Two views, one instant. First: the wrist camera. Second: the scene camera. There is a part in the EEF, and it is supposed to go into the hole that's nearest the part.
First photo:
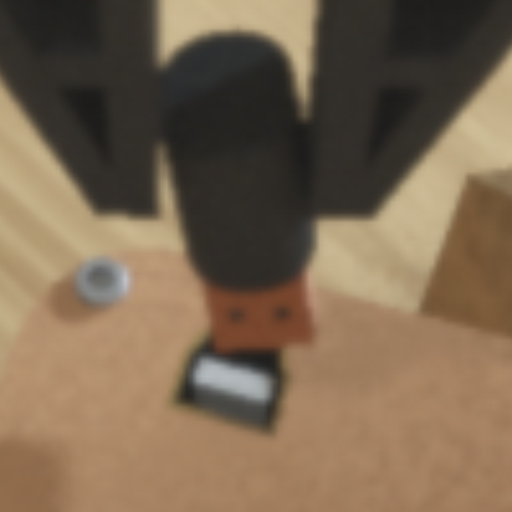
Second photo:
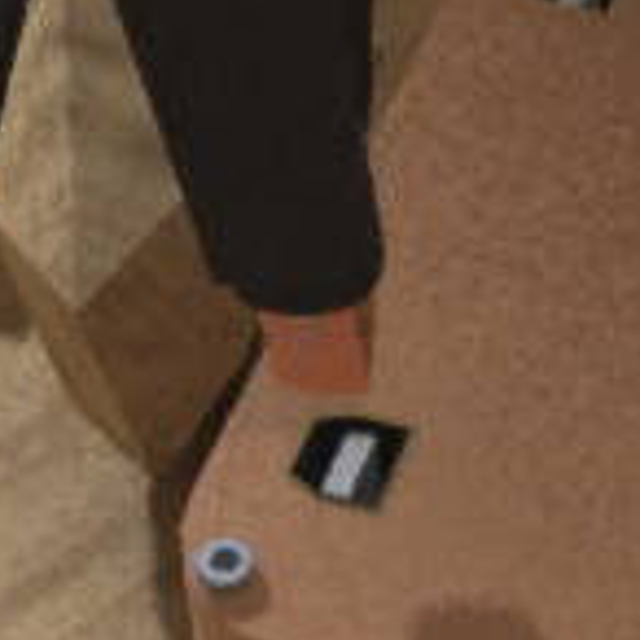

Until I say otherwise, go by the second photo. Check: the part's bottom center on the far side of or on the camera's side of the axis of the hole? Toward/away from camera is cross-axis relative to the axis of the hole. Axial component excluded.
far side
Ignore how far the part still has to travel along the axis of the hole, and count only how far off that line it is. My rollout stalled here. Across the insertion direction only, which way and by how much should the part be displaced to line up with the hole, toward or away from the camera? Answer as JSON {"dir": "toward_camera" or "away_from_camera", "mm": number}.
{"dir": "toward_camera", "mm": 2.4}
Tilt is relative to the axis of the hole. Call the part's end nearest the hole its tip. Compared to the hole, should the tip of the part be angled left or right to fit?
Left.
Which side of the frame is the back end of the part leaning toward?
Left
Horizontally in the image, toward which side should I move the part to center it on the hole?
The right.
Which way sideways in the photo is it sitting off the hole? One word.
left
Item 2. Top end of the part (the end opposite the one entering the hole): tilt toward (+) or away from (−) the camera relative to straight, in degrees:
7°
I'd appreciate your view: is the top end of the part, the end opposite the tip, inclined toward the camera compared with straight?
Yes
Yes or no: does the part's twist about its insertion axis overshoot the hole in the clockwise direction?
No
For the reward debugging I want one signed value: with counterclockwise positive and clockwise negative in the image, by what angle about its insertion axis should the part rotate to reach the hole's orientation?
-16°
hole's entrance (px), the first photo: (234, 376)
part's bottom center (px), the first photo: (265, 309)
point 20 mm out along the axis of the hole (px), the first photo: (242, 263)
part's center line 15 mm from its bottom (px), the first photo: (247, 209)
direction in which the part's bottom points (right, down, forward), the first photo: [0.15, 0.53, 0.84]
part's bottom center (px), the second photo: (325, 353)
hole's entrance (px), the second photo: (348, 457)
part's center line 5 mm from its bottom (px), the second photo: (318, 316)
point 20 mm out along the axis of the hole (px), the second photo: (332, 285)
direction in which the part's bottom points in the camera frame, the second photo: [0.09, 0.58, 0.81]
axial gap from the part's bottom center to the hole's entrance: 9.8 mm
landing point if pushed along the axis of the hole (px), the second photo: (333, 434)
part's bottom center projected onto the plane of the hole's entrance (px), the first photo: (260, 362)
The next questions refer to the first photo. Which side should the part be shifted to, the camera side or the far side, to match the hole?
The camera side, 1.5 mm.
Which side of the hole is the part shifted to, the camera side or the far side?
The far side, 1.5 mm.
